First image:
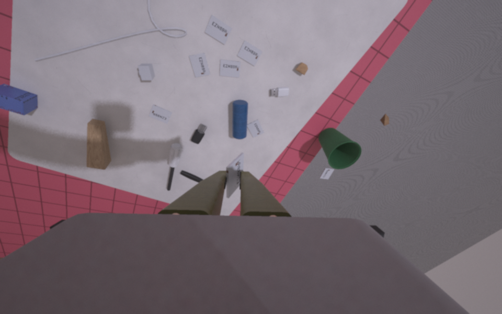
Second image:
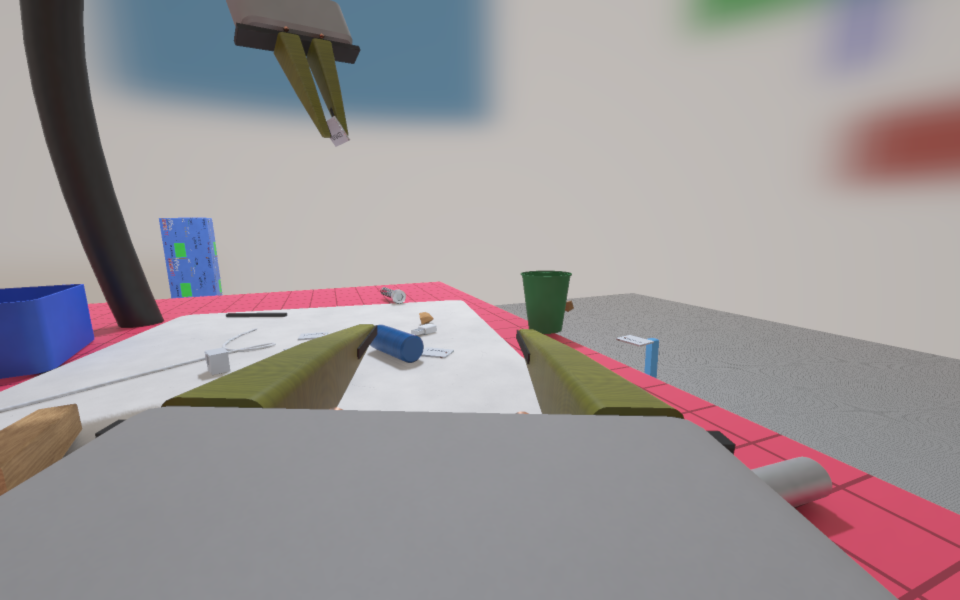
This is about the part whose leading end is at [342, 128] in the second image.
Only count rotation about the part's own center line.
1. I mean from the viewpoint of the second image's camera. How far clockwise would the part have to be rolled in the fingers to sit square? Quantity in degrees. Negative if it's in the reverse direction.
28

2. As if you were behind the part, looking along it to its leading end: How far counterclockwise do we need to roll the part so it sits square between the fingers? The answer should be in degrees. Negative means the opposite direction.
28

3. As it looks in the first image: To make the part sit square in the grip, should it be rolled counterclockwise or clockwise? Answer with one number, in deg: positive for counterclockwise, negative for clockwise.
28

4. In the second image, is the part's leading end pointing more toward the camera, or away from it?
Toward
